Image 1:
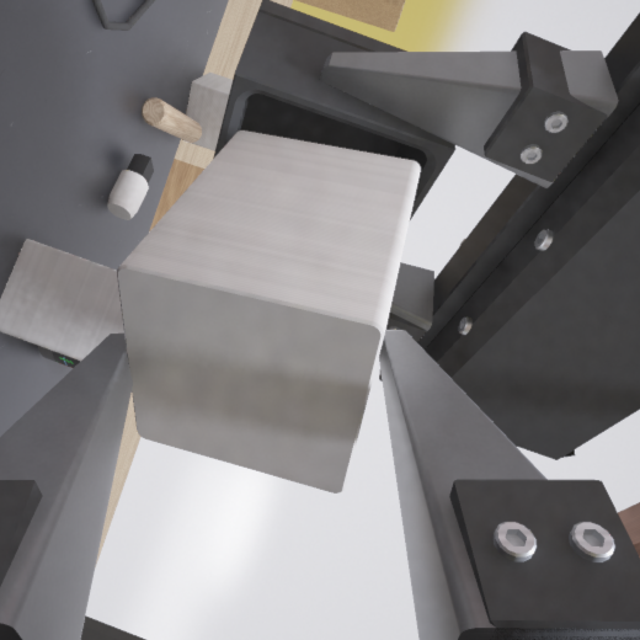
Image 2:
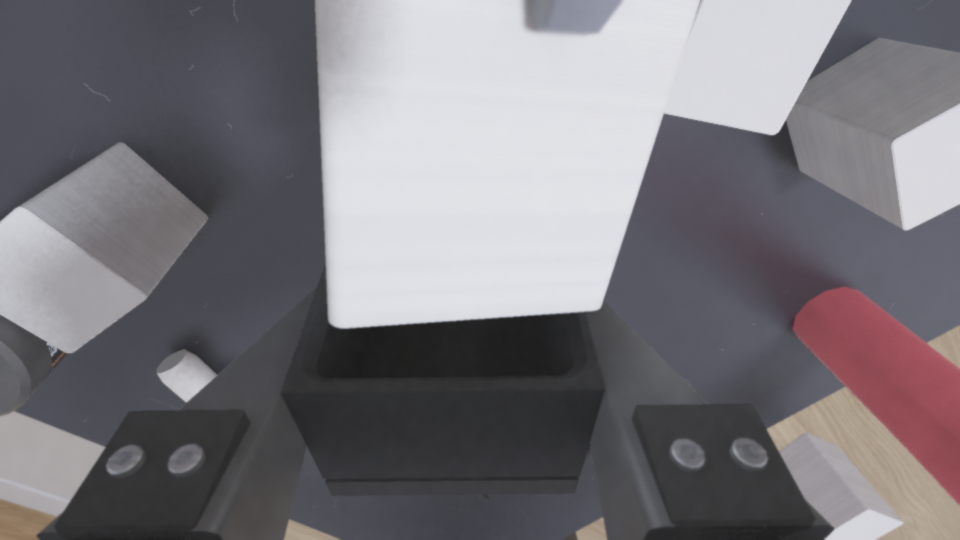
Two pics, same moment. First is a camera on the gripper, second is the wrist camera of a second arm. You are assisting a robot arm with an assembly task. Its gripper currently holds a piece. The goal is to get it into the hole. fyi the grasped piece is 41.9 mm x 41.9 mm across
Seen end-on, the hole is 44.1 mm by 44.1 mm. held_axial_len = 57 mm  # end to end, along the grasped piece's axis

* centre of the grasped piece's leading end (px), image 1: (315, 227)
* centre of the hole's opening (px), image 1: (308, 200)
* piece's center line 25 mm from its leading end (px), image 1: (288, 285)
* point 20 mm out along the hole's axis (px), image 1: (299, 255)
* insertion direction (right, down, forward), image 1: [0.16, -0.77, 0.62]
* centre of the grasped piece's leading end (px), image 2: (447, 248)
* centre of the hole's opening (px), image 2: (448, 278)
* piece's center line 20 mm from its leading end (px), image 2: (459, 140)
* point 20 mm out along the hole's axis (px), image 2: (442, 192)
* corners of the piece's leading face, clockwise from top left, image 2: (324, 200), (516, 201), (605, 311), (328, 331)
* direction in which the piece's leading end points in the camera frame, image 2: [-0.12, 0.85, 0.51]
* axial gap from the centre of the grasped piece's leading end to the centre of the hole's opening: 9.6 mm
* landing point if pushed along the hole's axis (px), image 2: (449, 287)
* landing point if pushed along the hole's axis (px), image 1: (318, 202)

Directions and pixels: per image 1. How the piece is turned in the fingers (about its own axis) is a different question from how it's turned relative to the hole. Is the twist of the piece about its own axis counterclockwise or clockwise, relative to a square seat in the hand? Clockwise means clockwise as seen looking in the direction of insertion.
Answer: clockwise

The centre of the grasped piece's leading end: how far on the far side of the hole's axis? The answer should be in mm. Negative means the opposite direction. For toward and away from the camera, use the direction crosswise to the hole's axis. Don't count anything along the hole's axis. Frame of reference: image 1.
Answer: 0.1

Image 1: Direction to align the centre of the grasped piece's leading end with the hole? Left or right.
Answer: left

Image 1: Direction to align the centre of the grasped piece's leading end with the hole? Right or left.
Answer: left

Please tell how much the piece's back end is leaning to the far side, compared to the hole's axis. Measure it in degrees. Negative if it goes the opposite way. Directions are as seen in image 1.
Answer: -10

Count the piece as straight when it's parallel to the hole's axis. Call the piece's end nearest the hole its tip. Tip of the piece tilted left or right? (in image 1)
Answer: Right

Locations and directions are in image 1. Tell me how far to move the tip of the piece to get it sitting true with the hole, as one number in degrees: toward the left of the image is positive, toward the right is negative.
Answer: 8°

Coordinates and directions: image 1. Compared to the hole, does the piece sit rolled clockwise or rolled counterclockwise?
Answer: counterclockwise

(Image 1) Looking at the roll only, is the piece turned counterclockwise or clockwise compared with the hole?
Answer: counterclockwise

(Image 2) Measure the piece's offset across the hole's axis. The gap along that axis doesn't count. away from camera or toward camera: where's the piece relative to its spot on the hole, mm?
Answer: toward camera, 2.5 mm

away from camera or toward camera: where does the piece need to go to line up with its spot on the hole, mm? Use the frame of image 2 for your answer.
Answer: away from camera, 2.5 mm
